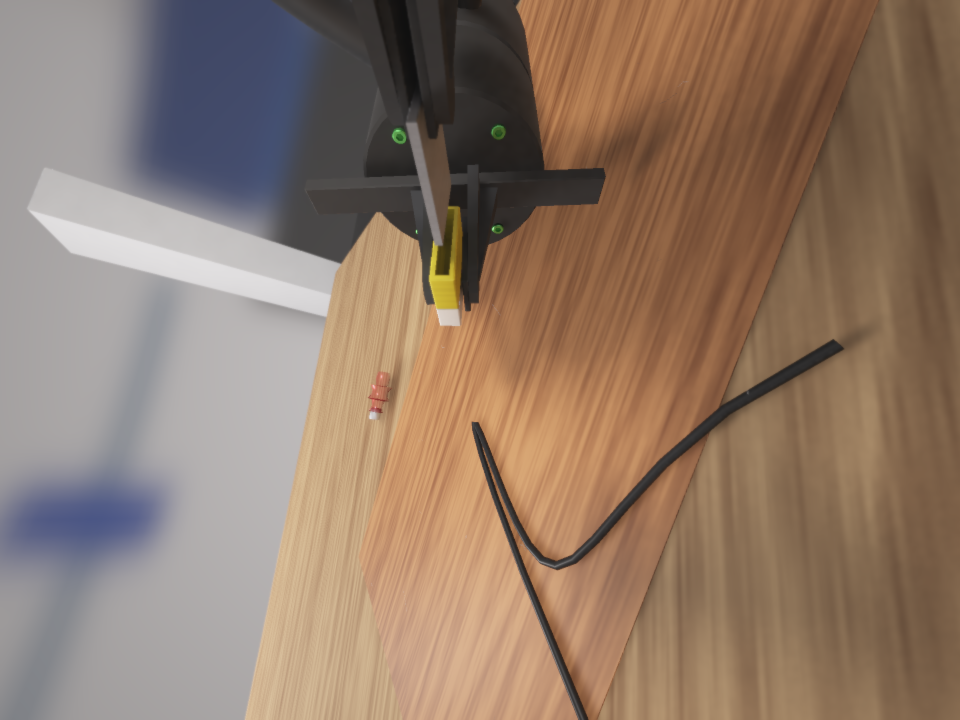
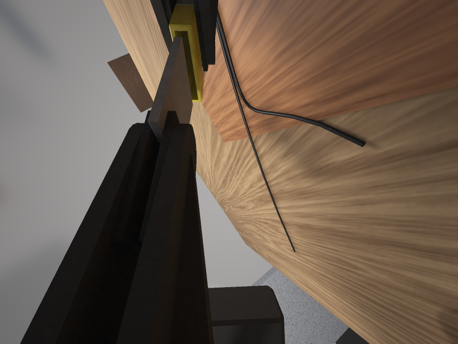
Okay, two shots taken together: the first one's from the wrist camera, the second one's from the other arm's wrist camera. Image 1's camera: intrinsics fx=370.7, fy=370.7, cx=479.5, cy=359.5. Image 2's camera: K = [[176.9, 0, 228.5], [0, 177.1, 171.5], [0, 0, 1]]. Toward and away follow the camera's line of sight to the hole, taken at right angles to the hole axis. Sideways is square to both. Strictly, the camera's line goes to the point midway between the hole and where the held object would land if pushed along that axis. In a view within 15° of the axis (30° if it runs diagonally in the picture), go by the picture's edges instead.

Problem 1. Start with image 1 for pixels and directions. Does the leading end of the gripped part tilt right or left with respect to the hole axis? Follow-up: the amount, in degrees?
Right, 2 degrees
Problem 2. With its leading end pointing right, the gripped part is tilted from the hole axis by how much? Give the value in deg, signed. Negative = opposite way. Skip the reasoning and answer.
2
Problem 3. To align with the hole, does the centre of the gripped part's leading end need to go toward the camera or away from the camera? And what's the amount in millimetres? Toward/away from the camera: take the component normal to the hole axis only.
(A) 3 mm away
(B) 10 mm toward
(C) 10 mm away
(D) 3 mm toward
D
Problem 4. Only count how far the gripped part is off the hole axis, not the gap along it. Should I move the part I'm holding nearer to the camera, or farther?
I should move it nearer.
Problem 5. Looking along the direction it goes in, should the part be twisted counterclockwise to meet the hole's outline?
Yes.
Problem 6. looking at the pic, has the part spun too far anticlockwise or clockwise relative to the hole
clockwise
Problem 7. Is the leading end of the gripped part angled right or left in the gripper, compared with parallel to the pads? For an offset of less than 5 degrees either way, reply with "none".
none
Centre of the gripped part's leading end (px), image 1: [443, 213]
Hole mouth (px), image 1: [445, 240]
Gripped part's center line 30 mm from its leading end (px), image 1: [421, 96]
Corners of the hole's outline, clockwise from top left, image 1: [441, 209], [454, 209], [449, 275], [434, 275]
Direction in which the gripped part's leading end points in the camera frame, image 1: [0.06, 0.45, 0.89]
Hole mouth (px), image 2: [188, 71]
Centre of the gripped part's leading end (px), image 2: [185, 76]
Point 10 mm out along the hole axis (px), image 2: [185, 89]
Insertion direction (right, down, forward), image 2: [0.00, -0.89, 0.47]
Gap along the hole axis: 7 mm
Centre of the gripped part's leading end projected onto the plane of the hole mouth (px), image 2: [187, 63]
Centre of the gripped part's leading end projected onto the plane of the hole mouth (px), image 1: [446, 233]
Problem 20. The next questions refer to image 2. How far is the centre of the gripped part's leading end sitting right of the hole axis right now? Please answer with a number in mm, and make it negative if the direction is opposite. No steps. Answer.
-1
